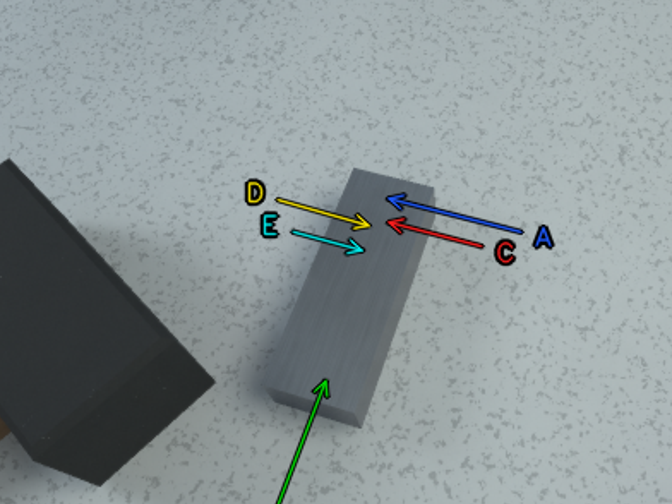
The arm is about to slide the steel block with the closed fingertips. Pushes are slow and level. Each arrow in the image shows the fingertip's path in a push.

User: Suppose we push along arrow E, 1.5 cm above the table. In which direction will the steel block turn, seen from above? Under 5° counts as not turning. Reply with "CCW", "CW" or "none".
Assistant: CW
